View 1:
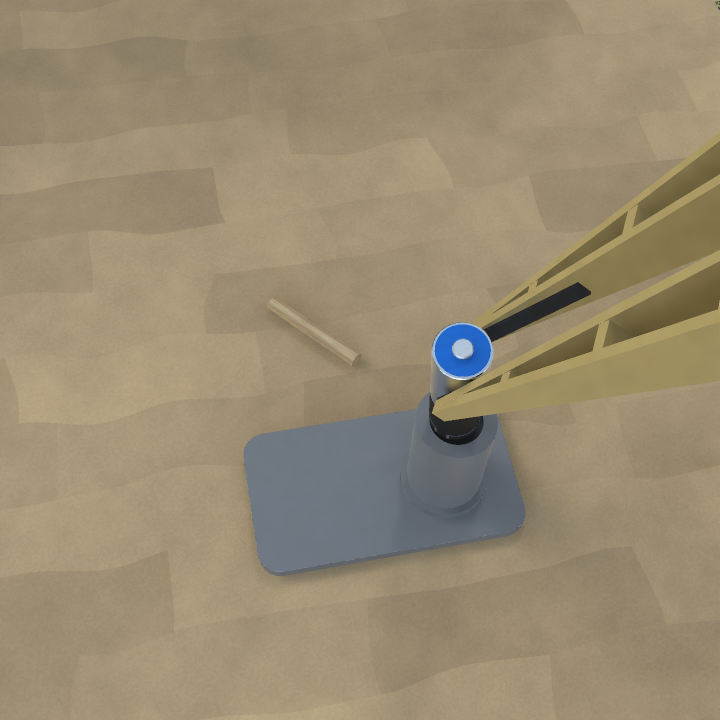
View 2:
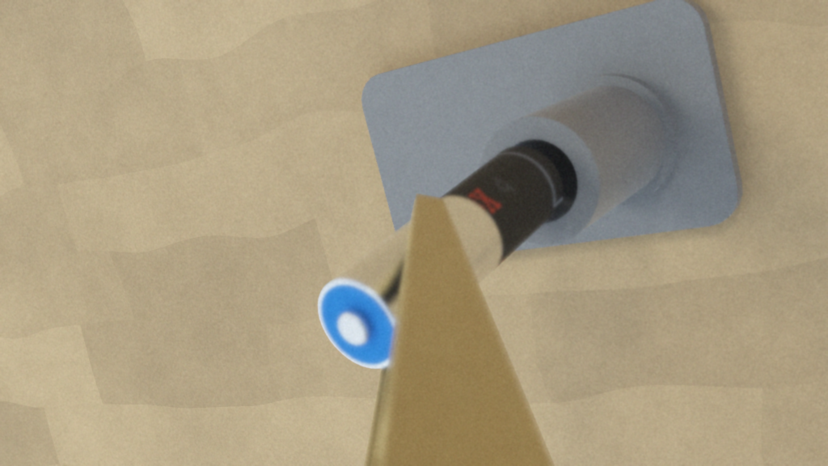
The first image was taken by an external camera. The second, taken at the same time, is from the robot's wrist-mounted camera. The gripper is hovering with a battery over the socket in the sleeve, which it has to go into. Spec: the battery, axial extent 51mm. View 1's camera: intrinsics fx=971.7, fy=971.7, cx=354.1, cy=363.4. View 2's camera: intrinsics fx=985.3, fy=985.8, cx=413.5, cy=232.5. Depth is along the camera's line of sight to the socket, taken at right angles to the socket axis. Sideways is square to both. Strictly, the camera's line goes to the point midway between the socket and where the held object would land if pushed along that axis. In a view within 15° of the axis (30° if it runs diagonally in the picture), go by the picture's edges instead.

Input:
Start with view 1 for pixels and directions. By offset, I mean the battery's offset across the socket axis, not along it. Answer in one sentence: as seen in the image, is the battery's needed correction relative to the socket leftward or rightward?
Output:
Its needed correction is rightward.
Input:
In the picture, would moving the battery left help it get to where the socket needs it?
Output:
No
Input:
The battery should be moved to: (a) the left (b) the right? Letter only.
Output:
b
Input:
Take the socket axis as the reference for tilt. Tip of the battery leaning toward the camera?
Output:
No
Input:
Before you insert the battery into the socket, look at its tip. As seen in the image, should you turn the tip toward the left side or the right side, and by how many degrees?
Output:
The left side, 1.7 degrees
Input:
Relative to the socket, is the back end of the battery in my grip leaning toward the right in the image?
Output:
No
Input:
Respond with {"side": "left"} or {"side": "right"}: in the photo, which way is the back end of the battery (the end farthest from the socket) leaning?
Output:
{"side": "left"}
